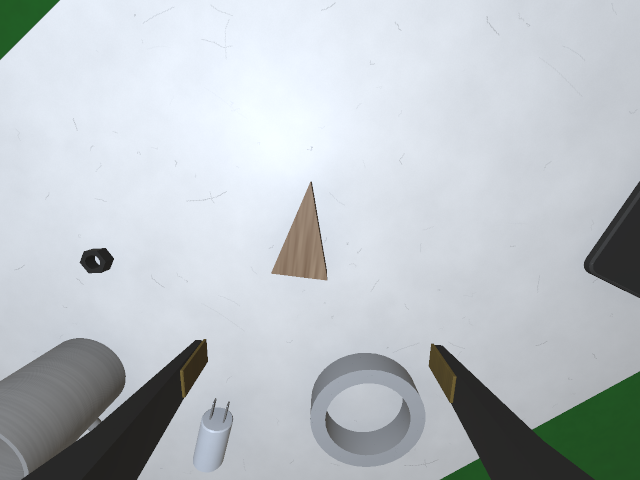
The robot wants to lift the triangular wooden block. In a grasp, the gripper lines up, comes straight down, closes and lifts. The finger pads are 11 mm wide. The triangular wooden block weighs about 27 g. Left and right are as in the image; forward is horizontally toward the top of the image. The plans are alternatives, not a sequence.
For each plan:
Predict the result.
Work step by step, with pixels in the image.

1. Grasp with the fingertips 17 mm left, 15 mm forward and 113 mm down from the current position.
Open fingertips: (240, 252) and (359, 255)
Their height above the table: 10 mm
Way in: clear.
The fingers overlap it by 18 mm from their tips.
Width at the pads: 39 mm
Once gripped, the pads press on it about 15° from head-on.
Weight: about 27 g
Center of mass: (303, 242), 11 mm horizontally from the middle of where it's gripped
The pads can hold that.
Answer: It's held firmly, and lifts cleanly.

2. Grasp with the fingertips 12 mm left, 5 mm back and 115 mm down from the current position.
Open fingertips: (247, 275) and (363, 277)
Their height above the table: 7 mm
Way in: clear.
The fingers overlap it by 21 mm from their tips.
They meet a corner or a slope.
That's too steep for friction to hold.
Answer: It slips out as the fingers close.
